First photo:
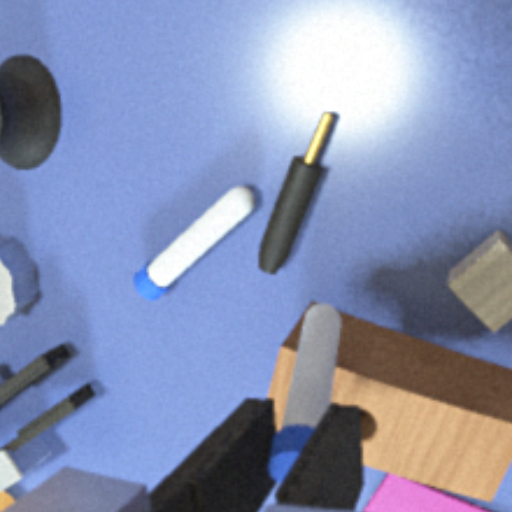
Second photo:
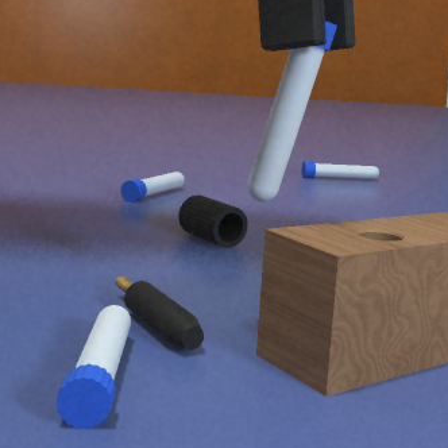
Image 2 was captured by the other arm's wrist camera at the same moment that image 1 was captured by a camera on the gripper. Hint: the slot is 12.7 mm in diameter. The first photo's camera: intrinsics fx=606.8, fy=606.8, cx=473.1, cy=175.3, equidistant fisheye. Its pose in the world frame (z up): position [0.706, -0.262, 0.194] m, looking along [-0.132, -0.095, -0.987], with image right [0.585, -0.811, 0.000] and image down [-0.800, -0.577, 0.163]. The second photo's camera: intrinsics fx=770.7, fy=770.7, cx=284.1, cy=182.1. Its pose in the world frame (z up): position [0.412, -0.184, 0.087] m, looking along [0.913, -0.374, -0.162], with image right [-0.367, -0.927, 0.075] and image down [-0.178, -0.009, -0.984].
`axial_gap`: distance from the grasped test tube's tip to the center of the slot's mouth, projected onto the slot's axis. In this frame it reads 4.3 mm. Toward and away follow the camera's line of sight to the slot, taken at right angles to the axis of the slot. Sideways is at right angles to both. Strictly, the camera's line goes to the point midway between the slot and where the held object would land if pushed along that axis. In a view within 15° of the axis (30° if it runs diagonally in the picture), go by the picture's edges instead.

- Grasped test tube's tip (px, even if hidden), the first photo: (324, 311)
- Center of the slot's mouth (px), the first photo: (356, 425)
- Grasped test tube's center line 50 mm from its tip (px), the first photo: (302, 444)
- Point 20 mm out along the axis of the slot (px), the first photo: (343, 463)
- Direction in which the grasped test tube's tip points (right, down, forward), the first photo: [-0.11, -0.37, 0.92]
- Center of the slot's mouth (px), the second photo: (380, 234)
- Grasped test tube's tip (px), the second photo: (258, 200)
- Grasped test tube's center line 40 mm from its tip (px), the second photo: (298, 76)
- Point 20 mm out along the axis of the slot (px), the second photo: (386, 166)
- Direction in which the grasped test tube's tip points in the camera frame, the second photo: [-0.31, 0.93, 0.18]
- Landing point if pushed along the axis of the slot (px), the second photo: (257, 213)
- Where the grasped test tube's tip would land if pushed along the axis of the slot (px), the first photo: (328, 305)

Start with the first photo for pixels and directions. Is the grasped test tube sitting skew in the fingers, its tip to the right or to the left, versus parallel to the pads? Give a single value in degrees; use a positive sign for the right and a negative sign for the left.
-6

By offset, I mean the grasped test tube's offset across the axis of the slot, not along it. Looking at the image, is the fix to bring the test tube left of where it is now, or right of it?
The fix is to bring it right.

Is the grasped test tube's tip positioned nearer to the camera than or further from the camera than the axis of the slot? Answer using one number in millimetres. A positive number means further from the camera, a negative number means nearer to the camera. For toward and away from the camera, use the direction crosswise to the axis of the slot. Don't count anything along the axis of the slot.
-33.7

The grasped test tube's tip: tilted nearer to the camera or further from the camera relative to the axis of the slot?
Nearer

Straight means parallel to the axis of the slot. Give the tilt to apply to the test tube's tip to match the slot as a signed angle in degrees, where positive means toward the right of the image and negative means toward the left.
+11°

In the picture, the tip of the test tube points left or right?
left

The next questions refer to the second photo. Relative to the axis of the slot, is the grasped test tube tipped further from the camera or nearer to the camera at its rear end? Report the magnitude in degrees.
Nearer, 1°
